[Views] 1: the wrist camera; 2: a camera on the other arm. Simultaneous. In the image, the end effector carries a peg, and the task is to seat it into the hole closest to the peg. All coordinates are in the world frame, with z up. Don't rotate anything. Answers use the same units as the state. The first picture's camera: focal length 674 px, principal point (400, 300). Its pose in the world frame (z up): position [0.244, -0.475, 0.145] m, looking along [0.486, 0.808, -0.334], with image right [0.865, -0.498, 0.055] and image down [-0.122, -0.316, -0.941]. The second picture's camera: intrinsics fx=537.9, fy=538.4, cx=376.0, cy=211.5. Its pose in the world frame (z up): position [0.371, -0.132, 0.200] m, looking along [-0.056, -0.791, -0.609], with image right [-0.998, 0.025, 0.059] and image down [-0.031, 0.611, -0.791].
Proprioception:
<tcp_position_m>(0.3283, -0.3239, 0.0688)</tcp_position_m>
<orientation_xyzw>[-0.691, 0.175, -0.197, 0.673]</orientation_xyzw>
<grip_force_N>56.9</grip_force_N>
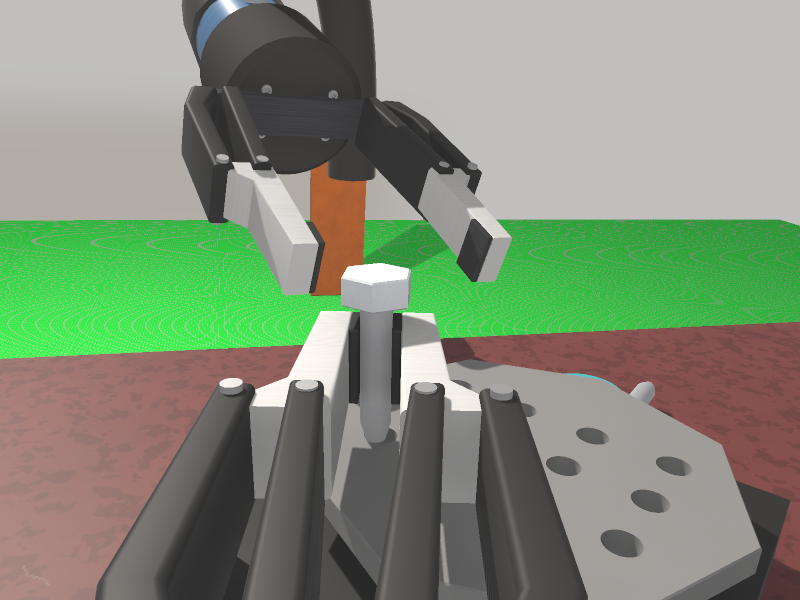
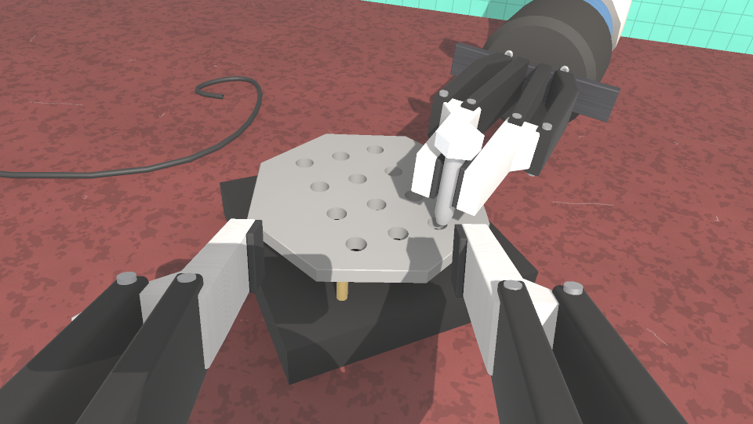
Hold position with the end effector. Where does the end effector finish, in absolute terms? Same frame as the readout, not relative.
(0.3283, -0.3239, 0.0688)

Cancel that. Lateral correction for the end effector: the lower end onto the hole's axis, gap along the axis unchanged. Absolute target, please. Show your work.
Now at (0.3283, -0.3239, 0.0688)
Move by (0.0023, 0.0010, 0.0000)
x: 0.3283 + 0.0023 = 0.3306
y: -0.3239 + 0.0010 = -0.3229
z: 0.0688 + 0.0000 = 0.0688
Answer: (0.3306, -0.3229, 0.0688)

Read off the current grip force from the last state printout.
56.9 N
